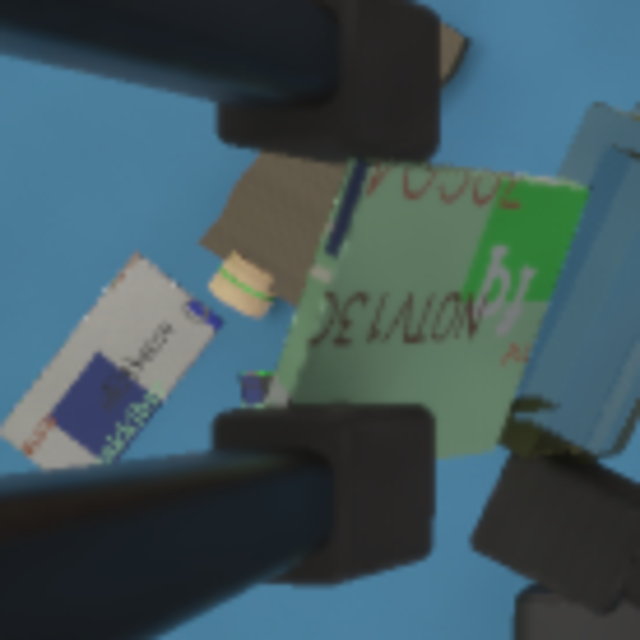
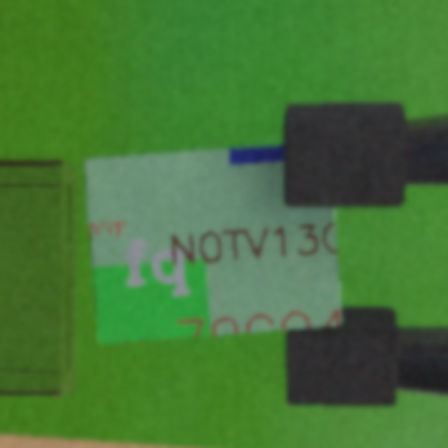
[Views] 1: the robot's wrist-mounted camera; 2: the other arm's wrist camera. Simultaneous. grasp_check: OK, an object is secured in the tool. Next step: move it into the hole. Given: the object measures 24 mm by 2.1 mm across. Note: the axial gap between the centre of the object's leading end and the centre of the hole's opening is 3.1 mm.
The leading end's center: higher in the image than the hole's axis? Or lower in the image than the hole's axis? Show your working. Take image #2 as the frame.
Leading end at (91, 252), hole at (69, 278)
Gap along the axis ≈ 3.1 mm
Pushed straight in, it lands at (68, 252)
Its miss has a component of 26.1 px up in the image
Scale that way ≈ 7.61 px/mm
Offset = 26.1 / 7.61 = 3.4 mm
Answer: higher
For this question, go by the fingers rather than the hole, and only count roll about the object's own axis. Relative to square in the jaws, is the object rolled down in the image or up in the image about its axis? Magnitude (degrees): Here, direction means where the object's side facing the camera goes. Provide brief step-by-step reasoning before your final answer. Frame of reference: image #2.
Across its leading end, its midline runs from (84, 160) to (99, 343)
Square in the fingers, that would run from (81, 164) to (101, 333)
So it's rolled about 22° up in the image
Answer: 22° up
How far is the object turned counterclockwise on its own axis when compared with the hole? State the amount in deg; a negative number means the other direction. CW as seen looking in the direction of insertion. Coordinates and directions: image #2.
3
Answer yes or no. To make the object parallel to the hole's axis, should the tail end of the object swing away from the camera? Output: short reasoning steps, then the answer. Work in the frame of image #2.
If it were straight, the object would be seen about 78° from end-on
It's seen about 85° from end-on
Its tail end leans 85 - 78 = 7° away from the camera, so its leading end points towards the camera
Answer: no
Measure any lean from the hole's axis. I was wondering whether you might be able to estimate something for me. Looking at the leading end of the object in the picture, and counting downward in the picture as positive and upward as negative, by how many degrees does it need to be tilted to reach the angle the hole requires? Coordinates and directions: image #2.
-4°
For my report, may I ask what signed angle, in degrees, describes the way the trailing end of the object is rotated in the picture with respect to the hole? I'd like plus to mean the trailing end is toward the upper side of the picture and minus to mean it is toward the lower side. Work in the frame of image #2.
+4°
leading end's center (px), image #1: (532, 316)
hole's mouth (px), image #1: (559, 279)
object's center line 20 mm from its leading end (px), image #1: (401, 319)
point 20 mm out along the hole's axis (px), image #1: (471, 273)
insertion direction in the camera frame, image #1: [0.19, 0.01, 0.98]
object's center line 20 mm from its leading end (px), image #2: (243, 240)
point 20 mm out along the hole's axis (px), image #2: (220, 278)
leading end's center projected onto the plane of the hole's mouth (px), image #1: (545, 316)
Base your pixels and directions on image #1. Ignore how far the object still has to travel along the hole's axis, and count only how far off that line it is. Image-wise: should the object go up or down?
Up
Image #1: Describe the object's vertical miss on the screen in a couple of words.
Too far down
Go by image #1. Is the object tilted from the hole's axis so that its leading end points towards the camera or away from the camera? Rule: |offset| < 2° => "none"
towards
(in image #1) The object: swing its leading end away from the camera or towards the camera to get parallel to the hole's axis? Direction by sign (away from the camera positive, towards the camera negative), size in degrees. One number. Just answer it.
9
